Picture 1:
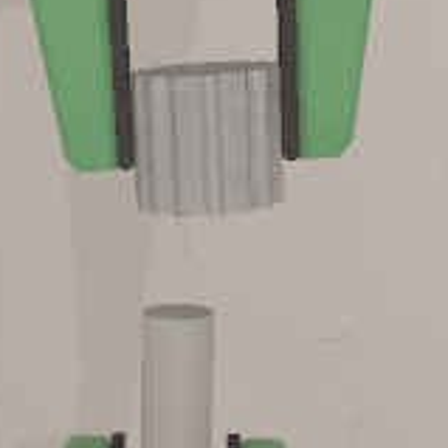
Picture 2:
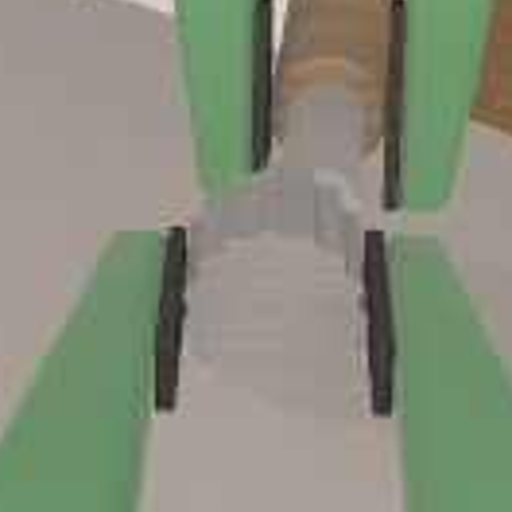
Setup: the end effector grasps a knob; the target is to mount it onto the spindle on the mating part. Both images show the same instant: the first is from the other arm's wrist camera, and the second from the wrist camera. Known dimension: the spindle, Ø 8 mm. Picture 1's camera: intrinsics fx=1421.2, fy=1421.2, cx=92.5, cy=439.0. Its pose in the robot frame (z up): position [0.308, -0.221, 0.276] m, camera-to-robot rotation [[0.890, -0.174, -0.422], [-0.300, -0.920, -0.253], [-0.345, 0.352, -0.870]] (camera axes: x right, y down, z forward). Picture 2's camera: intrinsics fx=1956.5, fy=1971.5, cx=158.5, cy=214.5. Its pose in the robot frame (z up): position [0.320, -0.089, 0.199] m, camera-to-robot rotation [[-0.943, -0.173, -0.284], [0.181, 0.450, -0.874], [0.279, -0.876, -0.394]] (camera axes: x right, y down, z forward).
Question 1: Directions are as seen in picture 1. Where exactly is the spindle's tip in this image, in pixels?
(178, 311)
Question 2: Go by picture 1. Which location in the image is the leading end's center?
(209, 202)
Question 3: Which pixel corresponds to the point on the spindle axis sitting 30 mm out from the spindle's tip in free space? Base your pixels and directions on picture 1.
(183, 28)
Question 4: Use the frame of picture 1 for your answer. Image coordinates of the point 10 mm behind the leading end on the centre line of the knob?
(206, 106)
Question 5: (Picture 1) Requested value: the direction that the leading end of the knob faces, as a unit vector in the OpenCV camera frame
[0.07, 0.94, 0.33]
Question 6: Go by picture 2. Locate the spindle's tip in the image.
(316, 207)
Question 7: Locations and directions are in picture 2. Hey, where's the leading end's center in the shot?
(275, 244)
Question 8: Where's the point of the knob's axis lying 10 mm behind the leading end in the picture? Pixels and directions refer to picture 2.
(274, 295)
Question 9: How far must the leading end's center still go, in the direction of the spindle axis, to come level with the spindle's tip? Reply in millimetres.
12 mm
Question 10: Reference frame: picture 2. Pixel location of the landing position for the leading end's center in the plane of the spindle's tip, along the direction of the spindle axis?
(284, 185)
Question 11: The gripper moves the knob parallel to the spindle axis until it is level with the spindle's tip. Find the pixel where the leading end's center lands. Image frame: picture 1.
(207, 316)
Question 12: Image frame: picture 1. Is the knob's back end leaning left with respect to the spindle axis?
yes
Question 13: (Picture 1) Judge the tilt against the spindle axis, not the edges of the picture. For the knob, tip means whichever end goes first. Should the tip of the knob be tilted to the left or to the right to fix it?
The tip should be tilted to the left.
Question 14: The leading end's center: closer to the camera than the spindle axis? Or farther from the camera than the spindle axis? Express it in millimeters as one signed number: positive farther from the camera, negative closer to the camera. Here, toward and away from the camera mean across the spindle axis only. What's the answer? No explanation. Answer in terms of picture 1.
-2
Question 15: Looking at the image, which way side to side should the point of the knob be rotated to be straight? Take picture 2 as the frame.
Right
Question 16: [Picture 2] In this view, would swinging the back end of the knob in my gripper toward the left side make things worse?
No
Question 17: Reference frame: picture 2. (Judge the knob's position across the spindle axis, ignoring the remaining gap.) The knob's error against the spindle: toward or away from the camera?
Toward
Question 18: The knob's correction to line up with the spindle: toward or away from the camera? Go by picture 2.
Away
